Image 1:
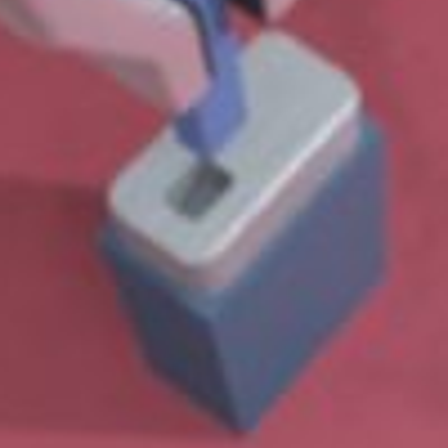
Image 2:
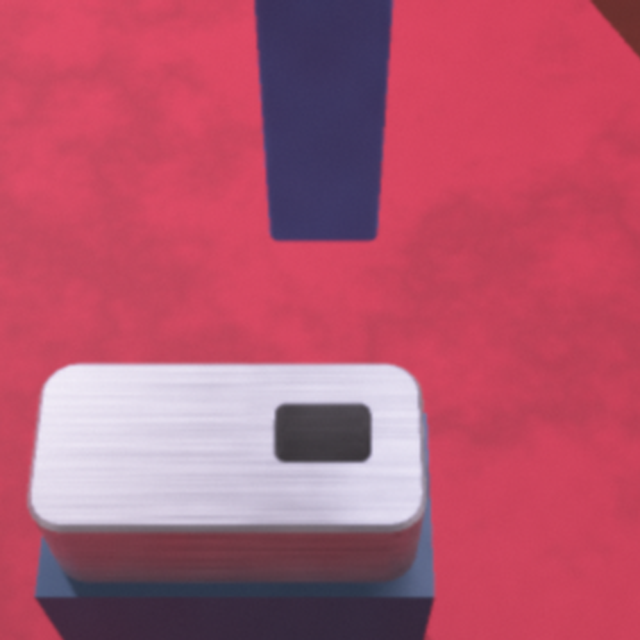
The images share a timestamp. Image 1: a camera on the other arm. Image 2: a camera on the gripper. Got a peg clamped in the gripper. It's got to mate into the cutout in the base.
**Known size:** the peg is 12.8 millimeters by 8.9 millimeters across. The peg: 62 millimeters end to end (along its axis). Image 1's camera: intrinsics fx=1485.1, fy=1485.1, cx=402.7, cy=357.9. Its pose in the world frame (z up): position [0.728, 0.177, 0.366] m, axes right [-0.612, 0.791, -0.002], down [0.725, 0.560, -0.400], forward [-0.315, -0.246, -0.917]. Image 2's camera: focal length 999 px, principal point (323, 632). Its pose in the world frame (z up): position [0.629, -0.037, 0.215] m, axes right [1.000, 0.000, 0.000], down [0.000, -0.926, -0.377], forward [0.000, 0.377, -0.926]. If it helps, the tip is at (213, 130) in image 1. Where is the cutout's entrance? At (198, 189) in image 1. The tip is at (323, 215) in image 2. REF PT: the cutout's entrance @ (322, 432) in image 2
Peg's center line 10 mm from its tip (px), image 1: (206, 101)
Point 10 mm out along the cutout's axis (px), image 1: (192, 164)
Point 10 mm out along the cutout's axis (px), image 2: (322, 391)
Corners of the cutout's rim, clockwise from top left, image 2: (274, 402), (371, 402), (372, 463), (273, 463)
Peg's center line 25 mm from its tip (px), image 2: (323, 16)
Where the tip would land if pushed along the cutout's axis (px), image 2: (323, 380)
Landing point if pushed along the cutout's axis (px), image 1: (231, 212)
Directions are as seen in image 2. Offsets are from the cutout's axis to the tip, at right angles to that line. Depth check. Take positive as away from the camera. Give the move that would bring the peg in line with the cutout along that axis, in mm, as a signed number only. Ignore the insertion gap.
-9
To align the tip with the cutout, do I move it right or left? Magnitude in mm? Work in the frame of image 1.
Left, 6 mm
